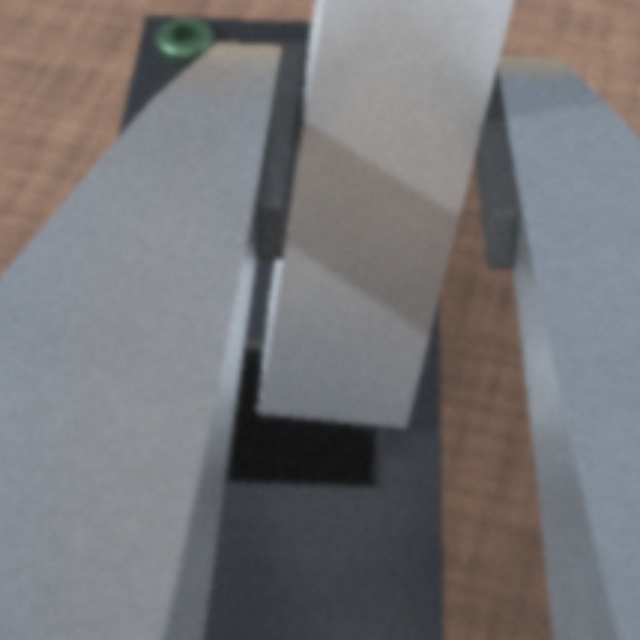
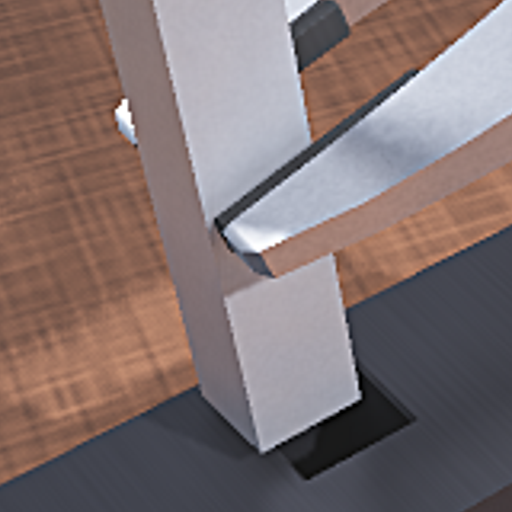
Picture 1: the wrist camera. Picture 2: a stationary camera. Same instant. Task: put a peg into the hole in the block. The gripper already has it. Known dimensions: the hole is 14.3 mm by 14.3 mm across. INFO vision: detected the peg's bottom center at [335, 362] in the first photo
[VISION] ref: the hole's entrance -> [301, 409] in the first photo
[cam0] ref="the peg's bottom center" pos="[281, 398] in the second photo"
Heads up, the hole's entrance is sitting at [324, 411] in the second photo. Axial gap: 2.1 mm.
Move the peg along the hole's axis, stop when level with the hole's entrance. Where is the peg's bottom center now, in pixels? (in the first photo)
[334, 376]
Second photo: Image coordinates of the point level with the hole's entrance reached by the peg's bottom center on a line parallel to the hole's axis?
[283, 411]
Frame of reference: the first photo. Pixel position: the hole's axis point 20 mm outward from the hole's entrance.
[304, 262]
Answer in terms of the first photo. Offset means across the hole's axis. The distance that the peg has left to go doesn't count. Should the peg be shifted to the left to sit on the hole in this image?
Yes
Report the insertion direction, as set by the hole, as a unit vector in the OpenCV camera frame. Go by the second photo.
[-0.01, 0.72, 0.69]
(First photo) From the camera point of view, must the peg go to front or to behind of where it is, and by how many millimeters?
To front, 4 mm
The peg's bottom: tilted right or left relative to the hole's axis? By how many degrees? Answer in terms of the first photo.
5.9 degrees left
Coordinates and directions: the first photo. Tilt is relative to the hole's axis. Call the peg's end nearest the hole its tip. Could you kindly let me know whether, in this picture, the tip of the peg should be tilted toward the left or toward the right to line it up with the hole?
The tip should be tilted toward the right.
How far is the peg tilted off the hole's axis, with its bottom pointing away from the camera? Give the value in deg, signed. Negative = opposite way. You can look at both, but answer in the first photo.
-0.6
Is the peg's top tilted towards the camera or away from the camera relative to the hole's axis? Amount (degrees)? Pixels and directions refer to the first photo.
0.6 degrees away
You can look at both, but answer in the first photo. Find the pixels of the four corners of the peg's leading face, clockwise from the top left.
[269, 299], [406, 313], [405, 430], [258, 415]
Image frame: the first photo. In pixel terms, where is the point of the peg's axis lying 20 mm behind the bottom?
[365, 212]
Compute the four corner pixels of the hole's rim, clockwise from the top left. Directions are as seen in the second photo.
[238, 404], [342, 349], [411, 418], [306, 477]
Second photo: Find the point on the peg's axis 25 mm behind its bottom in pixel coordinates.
[242, 224]
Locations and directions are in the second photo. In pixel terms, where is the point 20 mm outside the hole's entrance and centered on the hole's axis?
[308, 284]
